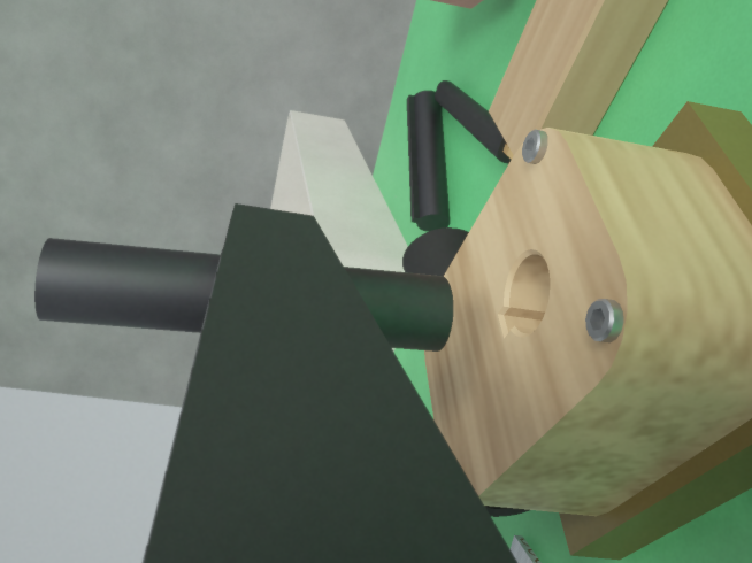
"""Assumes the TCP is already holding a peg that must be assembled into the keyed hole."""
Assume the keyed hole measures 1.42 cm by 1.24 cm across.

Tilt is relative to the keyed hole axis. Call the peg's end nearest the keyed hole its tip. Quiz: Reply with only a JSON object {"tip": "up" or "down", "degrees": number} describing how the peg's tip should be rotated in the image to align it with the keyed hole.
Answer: {"tip": "down", "degrees": 3}
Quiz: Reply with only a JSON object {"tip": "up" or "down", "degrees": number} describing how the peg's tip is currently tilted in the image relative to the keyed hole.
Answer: {"tip": "up", "degrees": 3}
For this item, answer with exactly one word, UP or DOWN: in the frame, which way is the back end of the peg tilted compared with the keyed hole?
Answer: DOWN
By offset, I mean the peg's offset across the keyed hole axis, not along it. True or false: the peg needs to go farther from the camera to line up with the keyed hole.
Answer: False
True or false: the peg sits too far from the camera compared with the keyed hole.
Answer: True
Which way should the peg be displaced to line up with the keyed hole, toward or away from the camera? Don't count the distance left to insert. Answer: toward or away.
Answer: toward
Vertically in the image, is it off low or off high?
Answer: Low
